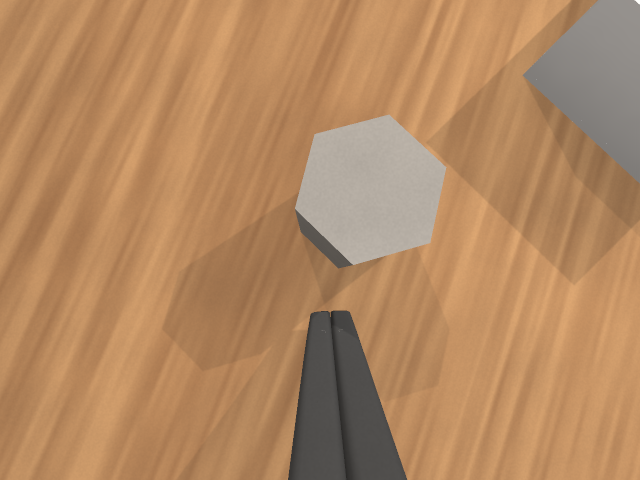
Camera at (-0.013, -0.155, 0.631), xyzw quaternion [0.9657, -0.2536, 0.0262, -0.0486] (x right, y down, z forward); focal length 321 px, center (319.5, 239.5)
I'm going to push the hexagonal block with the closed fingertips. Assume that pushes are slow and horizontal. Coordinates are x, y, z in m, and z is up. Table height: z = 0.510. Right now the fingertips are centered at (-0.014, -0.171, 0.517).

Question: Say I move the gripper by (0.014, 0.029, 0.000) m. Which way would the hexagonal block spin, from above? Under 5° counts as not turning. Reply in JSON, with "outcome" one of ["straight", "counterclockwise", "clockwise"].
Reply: {"outcome": "clockwise"}

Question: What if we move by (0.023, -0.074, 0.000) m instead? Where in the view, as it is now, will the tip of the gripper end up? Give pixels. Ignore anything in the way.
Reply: (497, 477)

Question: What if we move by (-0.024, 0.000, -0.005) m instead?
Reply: (271, 348)
